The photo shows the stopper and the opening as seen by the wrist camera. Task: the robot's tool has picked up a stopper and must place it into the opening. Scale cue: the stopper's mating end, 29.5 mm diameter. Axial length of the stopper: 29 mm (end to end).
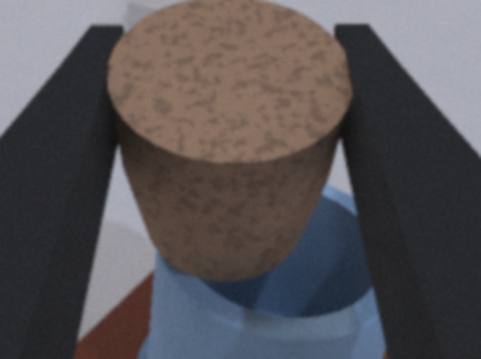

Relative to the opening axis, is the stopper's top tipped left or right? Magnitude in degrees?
Left, 2°
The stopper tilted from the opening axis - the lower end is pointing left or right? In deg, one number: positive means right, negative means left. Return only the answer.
2
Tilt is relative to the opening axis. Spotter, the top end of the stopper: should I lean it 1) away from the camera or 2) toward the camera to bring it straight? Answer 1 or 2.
1
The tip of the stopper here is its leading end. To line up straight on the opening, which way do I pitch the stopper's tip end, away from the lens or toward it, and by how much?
Toward the lens, 14°
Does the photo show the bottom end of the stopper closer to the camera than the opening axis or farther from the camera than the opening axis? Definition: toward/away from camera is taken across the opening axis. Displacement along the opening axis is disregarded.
Farther
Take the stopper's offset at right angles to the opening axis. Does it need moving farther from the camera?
No.
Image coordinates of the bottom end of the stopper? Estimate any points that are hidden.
[223, 212]
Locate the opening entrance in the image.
[280, 242]
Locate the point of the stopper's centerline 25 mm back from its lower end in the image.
[229, 93]
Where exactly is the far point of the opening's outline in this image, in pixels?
[285, 183]
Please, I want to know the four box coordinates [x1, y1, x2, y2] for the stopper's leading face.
[144, 152, 302, 281]
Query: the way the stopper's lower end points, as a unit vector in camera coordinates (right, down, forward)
[-0.01, 0.75, 0.66]
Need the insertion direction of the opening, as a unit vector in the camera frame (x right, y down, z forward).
[-0.09, 0.88, 0.46]
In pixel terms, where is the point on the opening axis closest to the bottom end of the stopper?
[282, 226]
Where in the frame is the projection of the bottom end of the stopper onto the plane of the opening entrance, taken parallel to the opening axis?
[221, 228]
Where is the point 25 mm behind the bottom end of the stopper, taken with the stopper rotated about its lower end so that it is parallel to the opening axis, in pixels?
[241, 68]
